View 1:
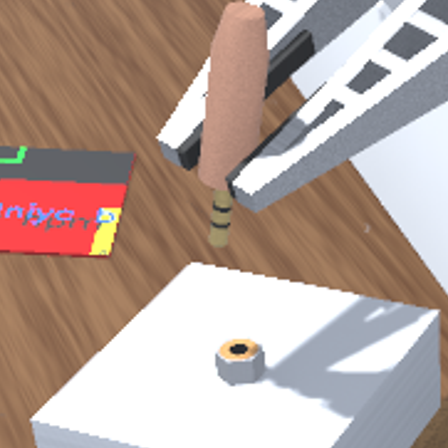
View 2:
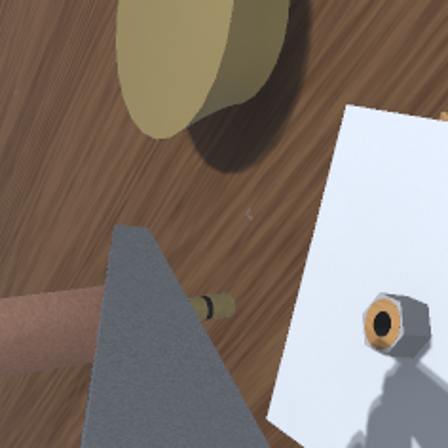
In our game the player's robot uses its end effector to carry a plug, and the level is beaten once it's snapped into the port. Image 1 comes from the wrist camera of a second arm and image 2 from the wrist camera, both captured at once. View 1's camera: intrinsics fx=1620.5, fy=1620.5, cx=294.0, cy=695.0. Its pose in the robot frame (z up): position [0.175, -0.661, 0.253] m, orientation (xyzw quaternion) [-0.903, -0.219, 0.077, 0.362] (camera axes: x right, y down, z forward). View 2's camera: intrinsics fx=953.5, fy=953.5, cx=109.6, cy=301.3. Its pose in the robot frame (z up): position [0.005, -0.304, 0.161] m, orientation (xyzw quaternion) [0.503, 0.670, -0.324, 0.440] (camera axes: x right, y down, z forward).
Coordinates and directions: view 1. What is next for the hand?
Swing the plug's tail end 12° left and 3° away from the camera, pivoting on its tip. Move the plug 1.8 mm right and 3.4 mm away from the camera. Then guide it straight in.
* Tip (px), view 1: x=218, y=244
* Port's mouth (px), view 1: x=238, y=349
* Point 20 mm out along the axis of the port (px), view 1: x=229, y=260
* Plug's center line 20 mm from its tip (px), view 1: x=229, y=146
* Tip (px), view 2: x=231, y=304
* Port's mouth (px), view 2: x=382, y=324
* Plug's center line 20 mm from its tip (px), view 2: x=110, y=321
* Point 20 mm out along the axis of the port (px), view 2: x=276, y=313
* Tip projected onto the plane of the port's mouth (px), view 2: x=366, y=318
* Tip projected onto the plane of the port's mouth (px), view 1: x=230, y=359

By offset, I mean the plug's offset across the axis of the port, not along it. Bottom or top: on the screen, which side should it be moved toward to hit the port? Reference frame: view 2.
bottom

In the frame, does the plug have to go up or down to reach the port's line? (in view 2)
It has to go down in the frame.
